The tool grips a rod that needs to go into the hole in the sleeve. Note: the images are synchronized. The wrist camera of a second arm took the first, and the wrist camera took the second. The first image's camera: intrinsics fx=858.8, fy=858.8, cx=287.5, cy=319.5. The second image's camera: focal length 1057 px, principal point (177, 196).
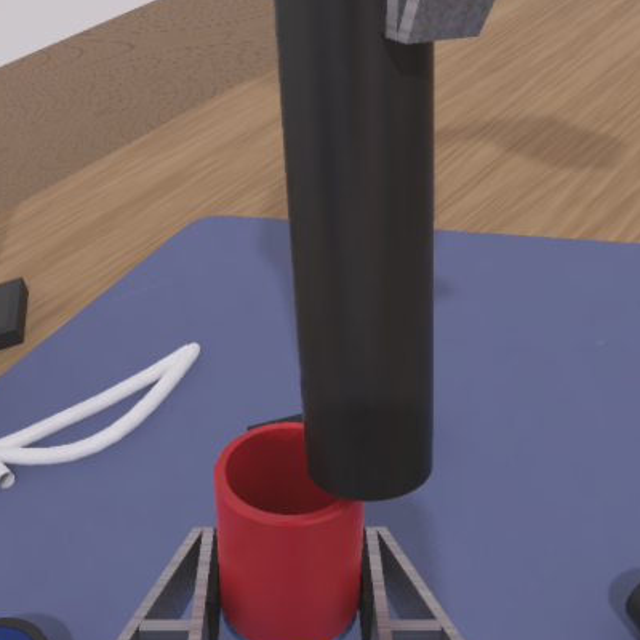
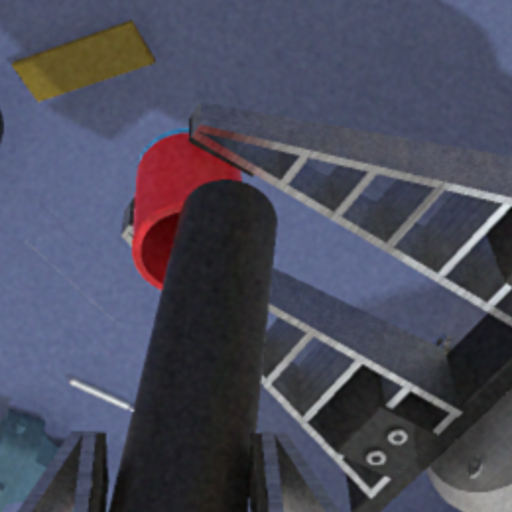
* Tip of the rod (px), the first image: (369, 462)
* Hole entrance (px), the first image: (290, 468)
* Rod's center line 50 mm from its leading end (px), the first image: (357, 108)
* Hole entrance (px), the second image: (190, 252)
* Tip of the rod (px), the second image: (228, 220)
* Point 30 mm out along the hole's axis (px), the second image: (191, 358)
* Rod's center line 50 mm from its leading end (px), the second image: (195, 414)
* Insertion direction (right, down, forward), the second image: [0.00, -0.55, 0.84]
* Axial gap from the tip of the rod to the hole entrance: 2 mm
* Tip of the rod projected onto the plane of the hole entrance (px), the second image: (228, 213)
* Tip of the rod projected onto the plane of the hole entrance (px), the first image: (368, 474)
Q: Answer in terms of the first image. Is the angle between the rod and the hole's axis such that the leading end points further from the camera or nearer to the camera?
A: Nearer
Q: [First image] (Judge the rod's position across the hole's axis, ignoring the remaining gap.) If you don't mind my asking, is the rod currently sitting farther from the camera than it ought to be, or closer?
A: closer
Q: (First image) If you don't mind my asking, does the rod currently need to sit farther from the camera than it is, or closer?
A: farther
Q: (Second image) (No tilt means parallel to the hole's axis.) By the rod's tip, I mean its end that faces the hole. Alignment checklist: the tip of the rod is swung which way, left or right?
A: right
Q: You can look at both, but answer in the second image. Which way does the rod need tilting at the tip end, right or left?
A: Left
